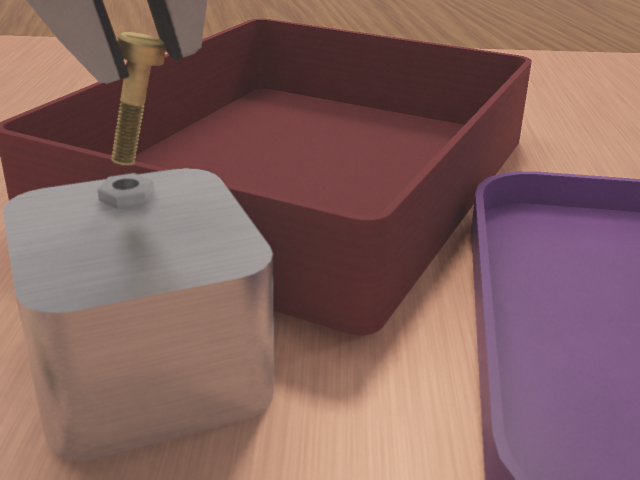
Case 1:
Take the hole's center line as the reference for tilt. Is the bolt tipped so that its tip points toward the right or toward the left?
Its tip points toward the left.
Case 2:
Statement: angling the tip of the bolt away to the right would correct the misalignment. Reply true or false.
true
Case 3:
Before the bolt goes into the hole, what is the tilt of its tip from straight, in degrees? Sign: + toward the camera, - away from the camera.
+2°
